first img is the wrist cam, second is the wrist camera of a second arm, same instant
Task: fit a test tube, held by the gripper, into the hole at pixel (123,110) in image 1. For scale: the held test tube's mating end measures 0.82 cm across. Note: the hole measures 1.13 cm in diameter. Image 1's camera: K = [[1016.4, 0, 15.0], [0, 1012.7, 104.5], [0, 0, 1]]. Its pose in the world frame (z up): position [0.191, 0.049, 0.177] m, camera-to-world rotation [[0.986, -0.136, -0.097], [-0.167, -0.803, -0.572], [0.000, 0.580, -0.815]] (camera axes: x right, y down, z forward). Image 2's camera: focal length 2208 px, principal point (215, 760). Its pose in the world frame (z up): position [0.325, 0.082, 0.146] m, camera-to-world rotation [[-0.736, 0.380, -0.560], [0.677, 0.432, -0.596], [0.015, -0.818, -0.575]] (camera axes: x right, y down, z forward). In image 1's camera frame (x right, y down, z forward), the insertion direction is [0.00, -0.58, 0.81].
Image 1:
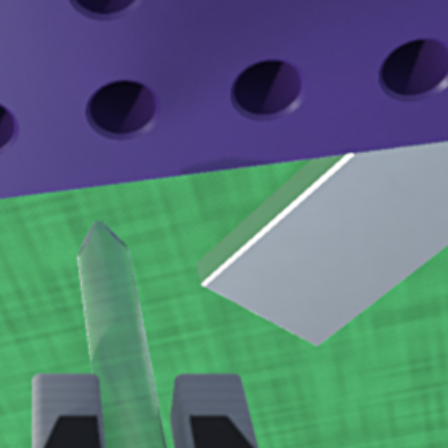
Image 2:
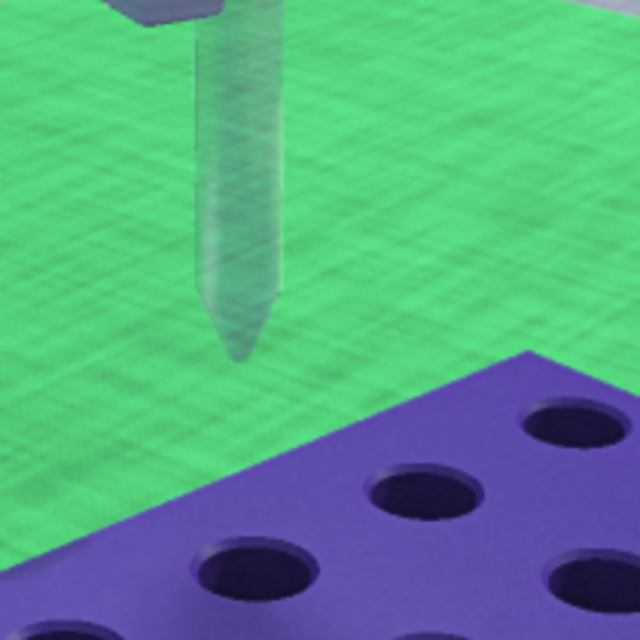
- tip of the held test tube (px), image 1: (98, 225)
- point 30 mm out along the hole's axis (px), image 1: (141, 229)
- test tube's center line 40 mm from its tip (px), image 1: (131, 427)
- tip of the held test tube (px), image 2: (238, 357)
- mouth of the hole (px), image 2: (254, 568)
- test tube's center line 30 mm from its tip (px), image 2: (239, 56)
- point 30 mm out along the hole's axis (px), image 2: (262, 282)
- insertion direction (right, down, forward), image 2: [-0.02, 0.82, 0.57]
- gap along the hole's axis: 17 mm
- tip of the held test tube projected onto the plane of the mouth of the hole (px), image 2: (235, 511)
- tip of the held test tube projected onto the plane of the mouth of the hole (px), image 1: (92, 159)
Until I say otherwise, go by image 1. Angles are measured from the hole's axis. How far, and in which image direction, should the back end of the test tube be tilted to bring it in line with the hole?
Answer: 2.3° to the left
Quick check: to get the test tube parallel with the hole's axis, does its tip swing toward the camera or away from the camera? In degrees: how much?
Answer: toward, 0.8°
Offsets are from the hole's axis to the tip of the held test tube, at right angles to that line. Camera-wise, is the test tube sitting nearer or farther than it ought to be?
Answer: farther
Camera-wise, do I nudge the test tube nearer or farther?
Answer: nearer
